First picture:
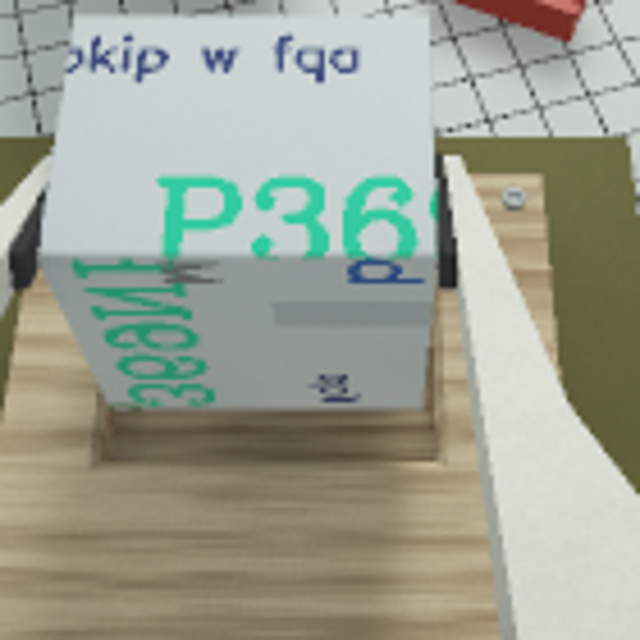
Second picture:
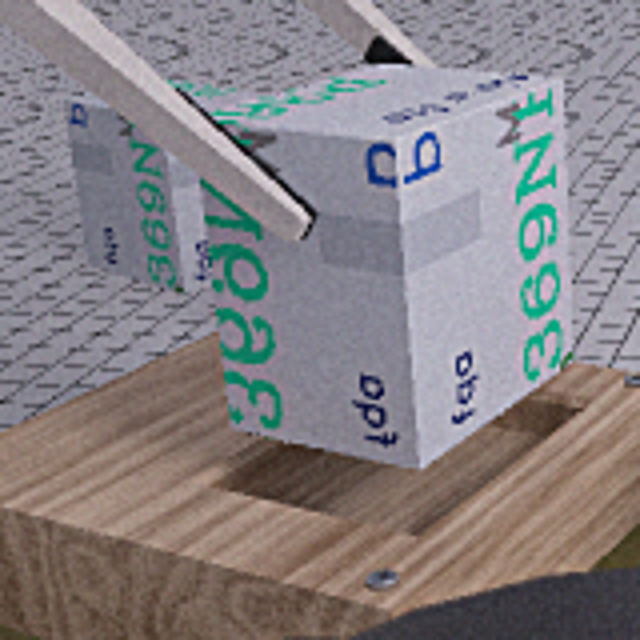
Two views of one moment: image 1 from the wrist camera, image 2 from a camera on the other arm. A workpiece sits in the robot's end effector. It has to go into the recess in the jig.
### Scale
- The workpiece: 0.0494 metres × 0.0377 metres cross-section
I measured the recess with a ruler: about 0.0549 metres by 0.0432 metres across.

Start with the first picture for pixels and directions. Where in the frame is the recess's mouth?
(273, 335)

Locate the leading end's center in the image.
(271, 300)

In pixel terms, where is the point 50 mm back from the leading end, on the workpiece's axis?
(246, 140)

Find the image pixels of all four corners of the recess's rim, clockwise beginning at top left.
(126, 224), (429, 224), (437, 459), (98, 459)

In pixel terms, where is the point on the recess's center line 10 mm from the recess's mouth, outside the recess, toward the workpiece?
(269, 310)

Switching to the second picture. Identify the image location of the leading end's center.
(411, 395)

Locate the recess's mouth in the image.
(404, 438)

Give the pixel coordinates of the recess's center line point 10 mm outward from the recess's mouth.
(400, 386)

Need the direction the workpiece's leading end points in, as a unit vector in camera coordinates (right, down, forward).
[0.01, 0.94, 0.35]

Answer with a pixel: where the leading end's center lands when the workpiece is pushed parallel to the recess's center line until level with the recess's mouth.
(415, 440)

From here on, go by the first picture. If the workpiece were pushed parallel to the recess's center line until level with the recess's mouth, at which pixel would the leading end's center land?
(274, 322)

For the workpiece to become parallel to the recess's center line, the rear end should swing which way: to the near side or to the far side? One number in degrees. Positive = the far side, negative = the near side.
0

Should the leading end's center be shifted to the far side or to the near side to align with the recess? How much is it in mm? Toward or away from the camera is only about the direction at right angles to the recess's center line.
Near side, 2 mm

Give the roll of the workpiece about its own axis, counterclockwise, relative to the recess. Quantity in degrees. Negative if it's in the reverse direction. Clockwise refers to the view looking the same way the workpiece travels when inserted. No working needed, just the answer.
0
